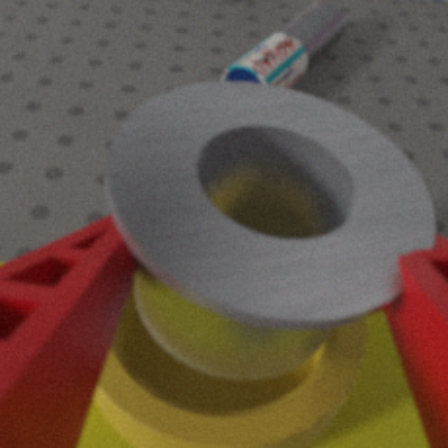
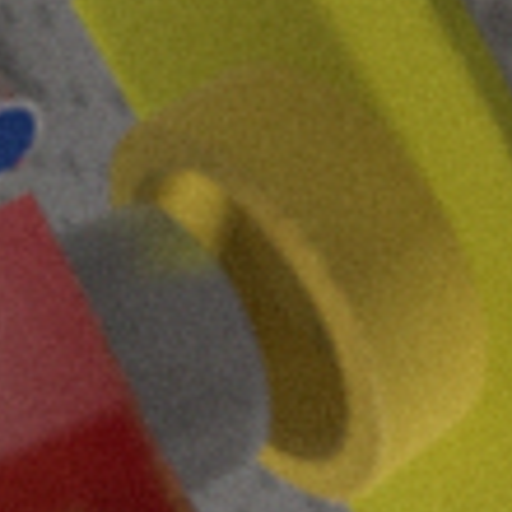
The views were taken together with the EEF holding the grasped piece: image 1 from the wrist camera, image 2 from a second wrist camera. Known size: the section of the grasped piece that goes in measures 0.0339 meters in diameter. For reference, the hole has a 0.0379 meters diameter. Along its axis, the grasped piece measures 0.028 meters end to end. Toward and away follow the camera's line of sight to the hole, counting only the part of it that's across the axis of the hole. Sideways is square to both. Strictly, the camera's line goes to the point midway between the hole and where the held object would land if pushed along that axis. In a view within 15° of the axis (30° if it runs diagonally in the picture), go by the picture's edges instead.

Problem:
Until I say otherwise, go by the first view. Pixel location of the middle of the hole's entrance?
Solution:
(222, 313)
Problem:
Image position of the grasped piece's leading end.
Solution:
(236, 292)
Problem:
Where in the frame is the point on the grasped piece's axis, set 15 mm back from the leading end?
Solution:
(256, 237)
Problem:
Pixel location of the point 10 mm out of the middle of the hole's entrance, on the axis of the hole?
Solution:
(226, 282)
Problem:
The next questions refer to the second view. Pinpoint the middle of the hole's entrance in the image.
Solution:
(234, 318)
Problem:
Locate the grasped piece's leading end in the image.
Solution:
(182, 337)
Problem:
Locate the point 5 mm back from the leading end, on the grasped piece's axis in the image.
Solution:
(146, 353)
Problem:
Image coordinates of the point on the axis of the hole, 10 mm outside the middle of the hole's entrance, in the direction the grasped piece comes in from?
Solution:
(168, 361)
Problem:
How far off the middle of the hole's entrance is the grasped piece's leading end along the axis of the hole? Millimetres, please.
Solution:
7.3 mm
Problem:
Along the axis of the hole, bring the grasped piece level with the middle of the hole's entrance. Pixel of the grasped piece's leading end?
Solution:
(230, 306)
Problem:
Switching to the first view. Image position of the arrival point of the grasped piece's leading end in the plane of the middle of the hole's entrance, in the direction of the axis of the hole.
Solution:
(233, 314)
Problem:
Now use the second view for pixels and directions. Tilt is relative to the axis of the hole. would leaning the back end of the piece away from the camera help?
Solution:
yes
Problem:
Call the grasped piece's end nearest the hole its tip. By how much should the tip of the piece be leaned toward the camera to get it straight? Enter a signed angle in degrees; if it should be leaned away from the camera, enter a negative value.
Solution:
3.5°
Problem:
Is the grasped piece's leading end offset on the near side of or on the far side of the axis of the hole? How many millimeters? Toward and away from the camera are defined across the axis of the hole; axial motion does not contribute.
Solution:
1.0 mm to the near side
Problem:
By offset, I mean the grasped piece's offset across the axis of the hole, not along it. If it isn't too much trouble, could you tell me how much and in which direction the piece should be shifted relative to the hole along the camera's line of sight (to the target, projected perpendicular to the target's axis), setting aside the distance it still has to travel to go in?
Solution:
1.0 mm away from the camera
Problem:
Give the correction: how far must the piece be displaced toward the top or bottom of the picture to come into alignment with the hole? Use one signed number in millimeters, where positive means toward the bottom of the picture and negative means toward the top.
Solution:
+1.5 mm
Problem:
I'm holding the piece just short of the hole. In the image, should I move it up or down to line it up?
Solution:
down
